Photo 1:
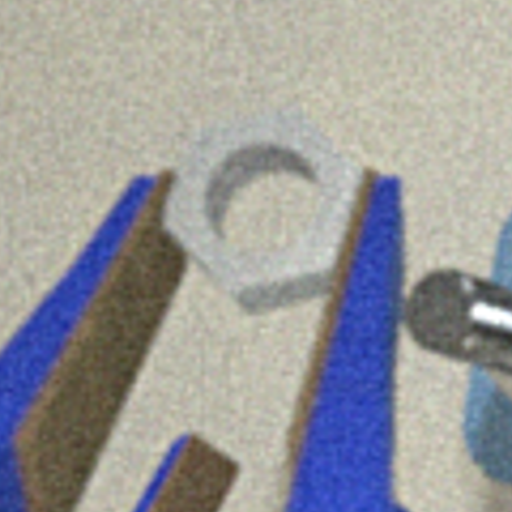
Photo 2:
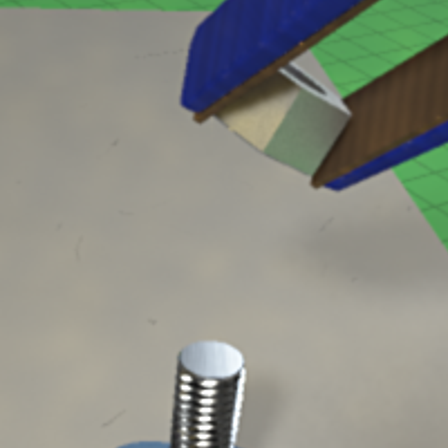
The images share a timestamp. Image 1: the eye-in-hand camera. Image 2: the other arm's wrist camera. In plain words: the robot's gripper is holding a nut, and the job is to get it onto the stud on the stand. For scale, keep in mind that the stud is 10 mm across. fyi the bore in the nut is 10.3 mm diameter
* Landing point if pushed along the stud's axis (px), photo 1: [459, 285]
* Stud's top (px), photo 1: [437, 309]
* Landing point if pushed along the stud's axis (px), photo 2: [225, 348]
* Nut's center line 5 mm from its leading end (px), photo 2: [275, 96]
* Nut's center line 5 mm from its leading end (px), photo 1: [269, 209]
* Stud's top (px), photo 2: [211, 359]
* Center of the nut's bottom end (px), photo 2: [253, 133]
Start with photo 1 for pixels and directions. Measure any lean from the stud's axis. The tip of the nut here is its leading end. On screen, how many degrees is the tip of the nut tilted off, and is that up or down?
12.4°, down
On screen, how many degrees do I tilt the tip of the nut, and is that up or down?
12.4°, up
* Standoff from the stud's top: 31.6 mm
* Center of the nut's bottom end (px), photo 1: [279, 225]
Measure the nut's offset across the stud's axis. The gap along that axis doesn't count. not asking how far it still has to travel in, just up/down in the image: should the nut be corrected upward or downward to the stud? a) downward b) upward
a
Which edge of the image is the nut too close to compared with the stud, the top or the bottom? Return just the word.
top
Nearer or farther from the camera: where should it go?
farther
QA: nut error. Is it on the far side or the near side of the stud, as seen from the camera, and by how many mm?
Near side, 1.8 mm
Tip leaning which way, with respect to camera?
Away from the camera.
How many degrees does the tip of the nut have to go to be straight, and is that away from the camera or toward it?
26.0°, toward the camera
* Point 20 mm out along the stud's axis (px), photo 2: [226, 230]
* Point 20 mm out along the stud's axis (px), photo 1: [328, 276]
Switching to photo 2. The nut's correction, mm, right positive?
-1.9 mm
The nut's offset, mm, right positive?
1.9 mm
